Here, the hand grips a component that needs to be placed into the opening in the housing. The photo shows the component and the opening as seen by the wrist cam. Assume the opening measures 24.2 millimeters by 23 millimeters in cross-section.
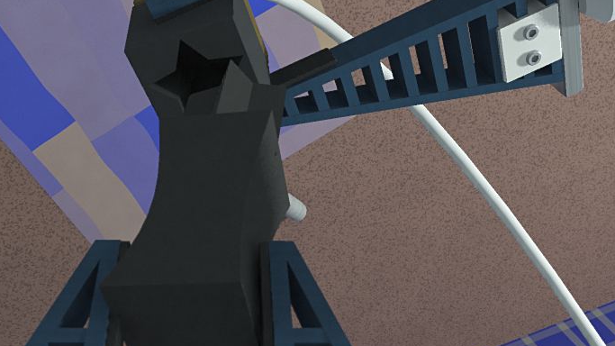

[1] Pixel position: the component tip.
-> [241, 103]
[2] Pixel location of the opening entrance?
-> [201, 84]
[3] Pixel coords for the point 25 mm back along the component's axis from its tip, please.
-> [224, 173]
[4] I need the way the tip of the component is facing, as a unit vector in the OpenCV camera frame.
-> [0.12, -0.70, 0.70]
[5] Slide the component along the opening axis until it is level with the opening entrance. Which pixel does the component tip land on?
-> [240, 76]
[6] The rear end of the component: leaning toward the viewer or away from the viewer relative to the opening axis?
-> away
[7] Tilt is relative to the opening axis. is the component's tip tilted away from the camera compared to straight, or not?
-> no
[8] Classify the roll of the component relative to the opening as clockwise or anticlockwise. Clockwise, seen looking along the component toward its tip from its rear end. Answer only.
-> clockwise
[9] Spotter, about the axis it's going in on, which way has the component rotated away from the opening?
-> Clockwise
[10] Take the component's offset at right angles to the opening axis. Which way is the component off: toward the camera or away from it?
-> Toward the camera, 2 mm.
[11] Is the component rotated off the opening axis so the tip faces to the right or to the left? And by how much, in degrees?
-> 9° right
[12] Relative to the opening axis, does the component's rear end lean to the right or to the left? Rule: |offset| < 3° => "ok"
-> left
